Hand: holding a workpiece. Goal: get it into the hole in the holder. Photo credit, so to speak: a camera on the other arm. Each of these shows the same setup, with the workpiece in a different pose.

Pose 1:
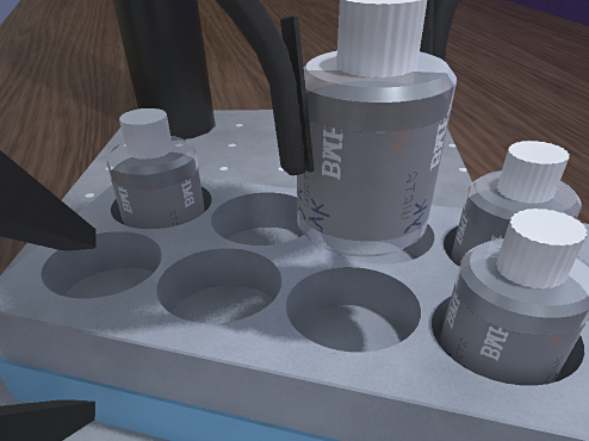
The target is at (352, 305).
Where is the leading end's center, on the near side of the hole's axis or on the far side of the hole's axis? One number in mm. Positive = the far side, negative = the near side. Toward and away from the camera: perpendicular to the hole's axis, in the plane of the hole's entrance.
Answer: 0
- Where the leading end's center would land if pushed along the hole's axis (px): (352, 305)
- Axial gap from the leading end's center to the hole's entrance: 27 mm

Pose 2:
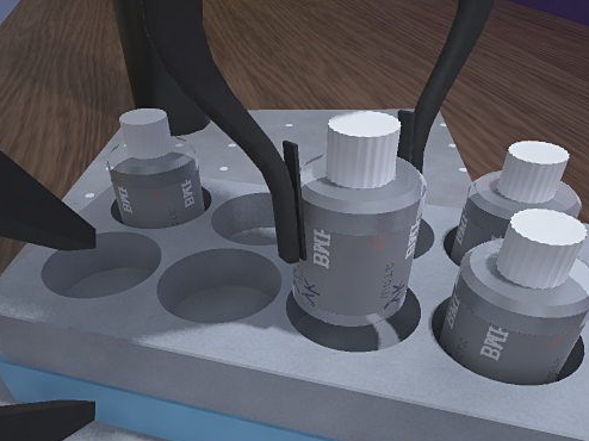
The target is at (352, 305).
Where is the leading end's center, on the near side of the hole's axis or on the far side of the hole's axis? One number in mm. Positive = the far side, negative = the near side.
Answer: 2
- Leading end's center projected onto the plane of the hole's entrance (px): (347, 301)
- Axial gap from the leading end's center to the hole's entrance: 3 mm

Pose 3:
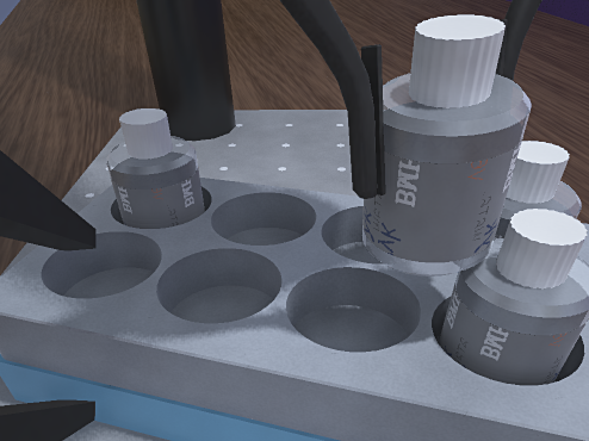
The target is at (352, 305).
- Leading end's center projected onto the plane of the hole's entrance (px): (411, 306)
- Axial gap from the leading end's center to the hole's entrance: 22 mm

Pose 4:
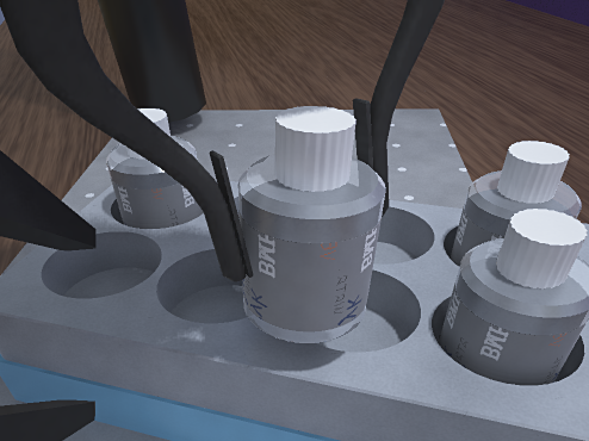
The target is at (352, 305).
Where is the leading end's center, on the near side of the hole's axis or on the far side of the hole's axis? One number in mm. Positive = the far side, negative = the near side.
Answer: -12
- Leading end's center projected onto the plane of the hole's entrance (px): (303, 329)
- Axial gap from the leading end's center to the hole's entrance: 8 mm

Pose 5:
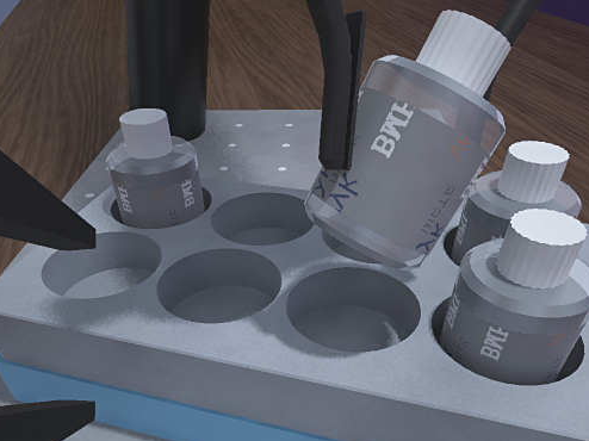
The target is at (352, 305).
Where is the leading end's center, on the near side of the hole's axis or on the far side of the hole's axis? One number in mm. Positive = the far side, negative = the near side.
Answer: -8
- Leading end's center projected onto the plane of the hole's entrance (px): (350, 321)
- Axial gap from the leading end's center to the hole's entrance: 27 mm

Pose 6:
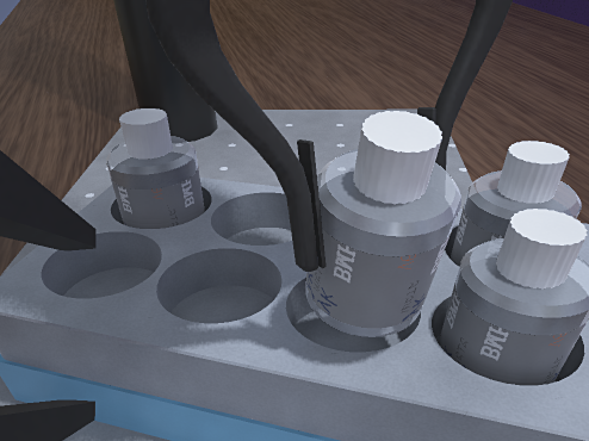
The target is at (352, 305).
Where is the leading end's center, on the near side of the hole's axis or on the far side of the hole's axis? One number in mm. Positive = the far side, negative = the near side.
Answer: -3
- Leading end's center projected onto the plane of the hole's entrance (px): (360, 313)
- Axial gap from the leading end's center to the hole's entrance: 6 mm

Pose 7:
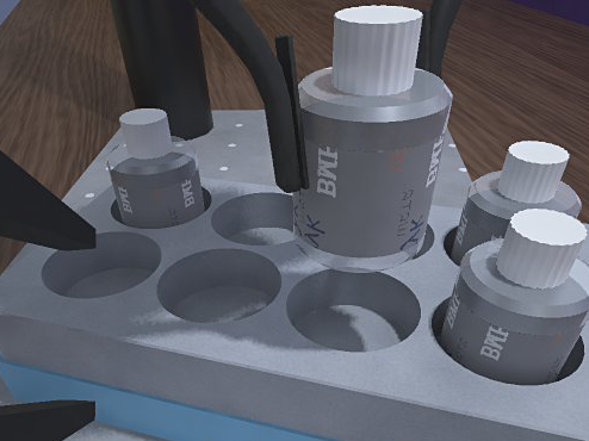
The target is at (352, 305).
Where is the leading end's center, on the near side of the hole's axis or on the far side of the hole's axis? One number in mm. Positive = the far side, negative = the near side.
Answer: -3
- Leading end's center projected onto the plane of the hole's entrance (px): (350, 312)
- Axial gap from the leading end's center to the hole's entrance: 25 mm

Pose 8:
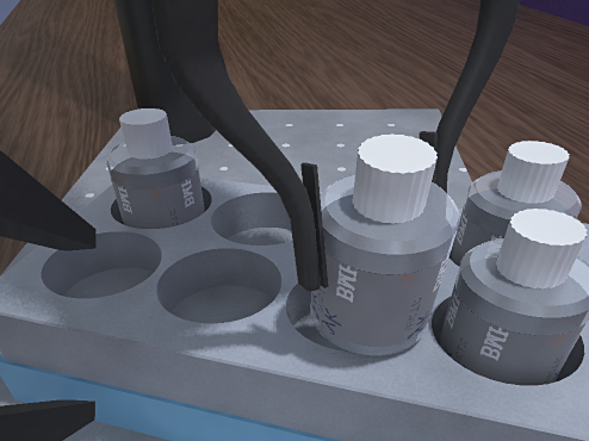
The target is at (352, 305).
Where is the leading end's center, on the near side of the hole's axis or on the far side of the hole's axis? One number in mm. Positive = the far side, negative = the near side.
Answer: -6
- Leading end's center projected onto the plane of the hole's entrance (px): (367, 320)
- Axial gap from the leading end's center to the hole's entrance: 2 mm
